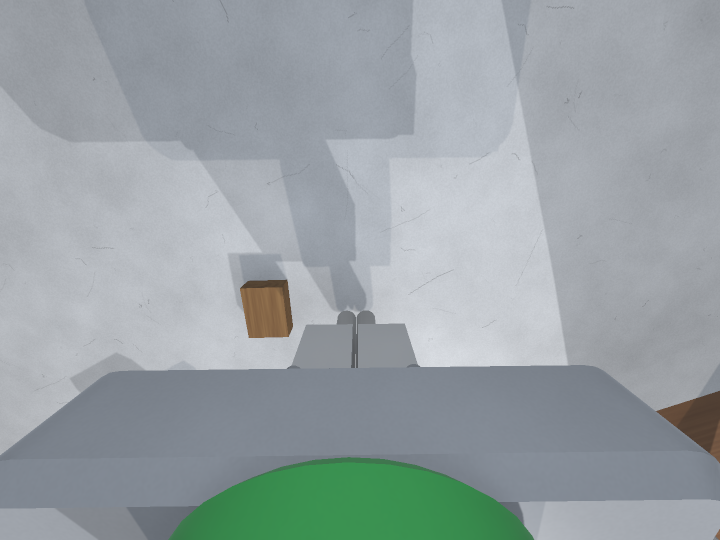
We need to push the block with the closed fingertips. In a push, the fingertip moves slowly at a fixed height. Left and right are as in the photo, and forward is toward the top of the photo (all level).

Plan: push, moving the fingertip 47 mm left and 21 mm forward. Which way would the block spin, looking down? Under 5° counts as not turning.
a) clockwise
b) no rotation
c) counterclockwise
c

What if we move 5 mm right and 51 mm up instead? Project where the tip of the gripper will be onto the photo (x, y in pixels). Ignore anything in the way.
(368, 394)
